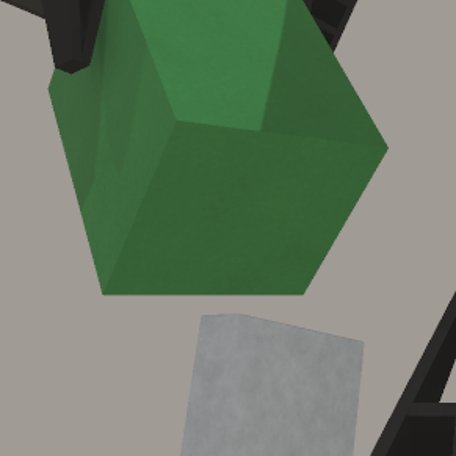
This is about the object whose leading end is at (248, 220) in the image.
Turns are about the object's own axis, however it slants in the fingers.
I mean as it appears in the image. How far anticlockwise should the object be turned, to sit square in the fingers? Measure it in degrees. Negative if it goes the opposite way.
-15

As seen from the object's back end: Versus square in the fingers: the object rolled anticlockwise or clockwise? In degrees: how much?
clockwise, 15 deg
